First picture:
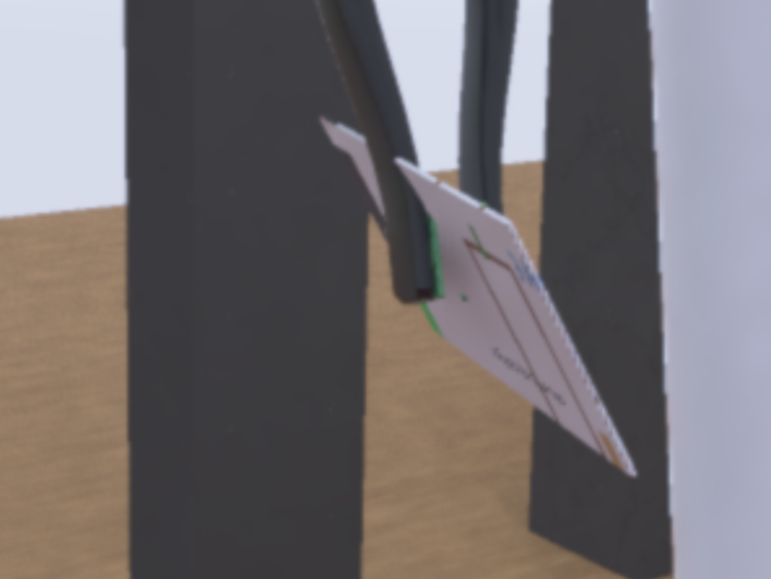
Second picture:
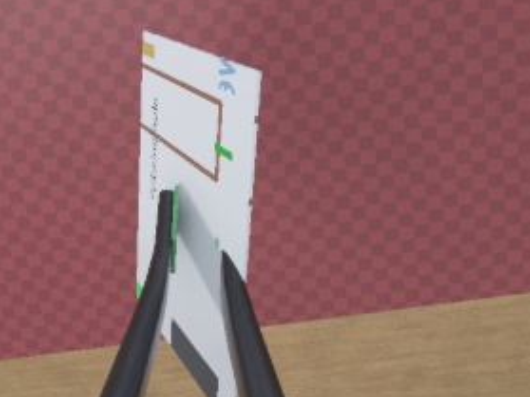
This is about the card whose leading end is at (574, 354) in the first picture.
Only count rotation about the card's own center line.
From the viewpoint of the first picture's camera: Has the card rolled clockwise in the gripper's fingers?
no
